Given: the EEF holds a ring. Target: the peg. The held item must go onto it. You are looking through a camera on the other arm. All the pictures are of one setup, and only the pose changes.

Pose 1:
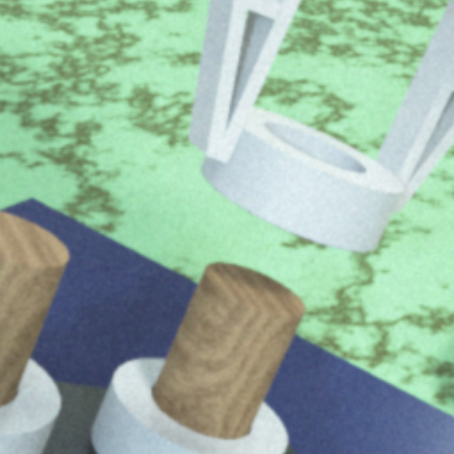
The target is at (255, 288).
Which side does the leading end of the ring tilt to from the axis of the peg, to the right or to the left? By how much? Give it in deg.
0 deg

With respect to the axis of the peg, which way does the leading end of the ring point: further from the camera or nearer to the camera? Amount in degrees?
nearer, 2 deg

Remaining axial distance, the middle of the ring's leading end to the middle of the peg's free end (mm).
16.5 mm

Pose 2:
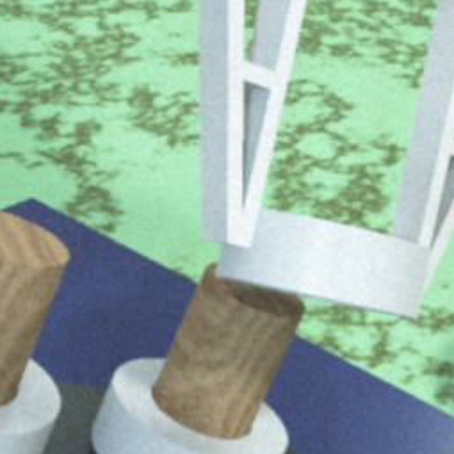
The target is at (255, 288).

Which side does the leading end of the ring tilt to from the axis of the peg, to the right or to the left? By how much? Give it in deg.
right, 12 deg

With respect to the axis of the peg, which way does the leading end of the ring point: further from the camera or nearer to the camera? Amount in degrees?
nearer, 20 deg

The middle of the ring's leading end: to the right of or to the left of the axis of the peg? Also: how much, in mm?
right, 11.1 mm

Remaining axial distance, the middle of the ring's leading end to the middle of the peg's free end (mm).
8.0 mm

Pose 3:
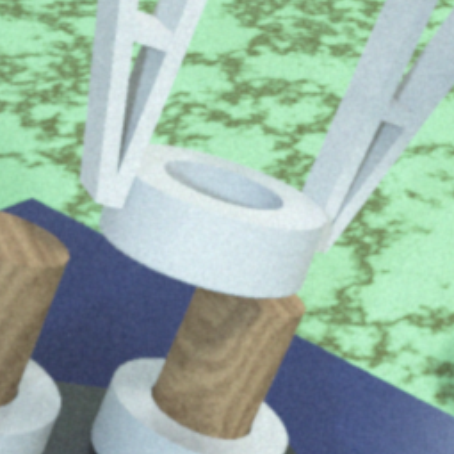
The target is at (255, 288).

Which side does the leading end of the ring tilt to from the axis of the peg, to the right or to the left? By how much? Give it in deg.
right, 5 deg

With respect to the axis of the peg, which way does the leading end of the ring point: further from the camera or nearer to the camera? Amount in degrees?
nearer, 1 deg

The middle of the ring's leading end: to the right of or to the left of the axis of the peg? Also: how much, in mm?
left, 11.8 mm

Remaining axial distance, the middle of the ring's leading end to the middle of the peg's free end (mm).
9.1 mm

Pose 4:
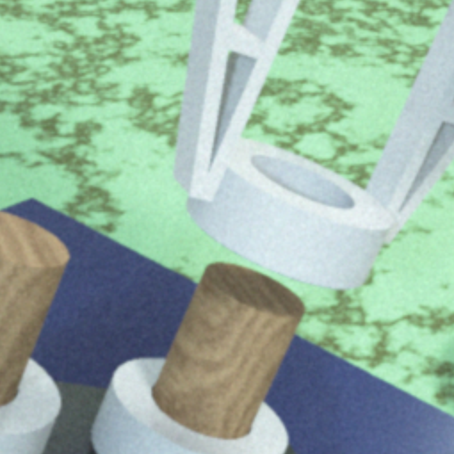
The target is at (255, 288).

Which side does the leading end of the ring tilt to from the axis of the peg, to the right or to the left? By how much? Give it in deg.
0 deg

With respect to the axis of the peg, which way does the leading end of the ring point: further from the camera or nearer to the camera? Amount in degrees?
0 deg

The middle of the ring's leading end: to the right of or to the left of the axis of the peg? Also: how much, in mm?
left, 0.2 mm

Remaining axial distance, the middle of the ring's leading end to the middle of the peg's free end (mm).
10.7 mm
